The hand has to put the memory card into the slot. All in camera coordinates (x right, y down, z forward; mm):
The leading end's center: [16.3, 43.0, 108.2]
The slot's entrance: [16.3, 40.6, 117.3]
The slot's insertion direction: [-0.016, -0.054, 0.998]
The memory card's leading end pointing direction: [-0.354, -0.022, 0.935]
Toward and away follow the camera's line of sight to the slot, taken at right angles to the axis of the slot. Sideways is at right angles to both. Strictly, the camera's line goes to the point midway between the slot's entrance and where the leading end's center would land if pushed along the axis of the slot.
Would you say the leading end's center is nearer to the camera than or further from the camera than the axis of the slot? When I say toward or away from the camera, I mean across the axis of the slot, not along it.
Further
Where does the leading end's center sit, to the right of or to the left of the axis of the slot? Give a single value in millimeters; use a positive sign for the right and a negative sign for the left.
-0.8
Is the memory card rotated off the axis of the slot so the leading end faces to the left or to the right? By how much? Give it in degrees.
Left, 19°
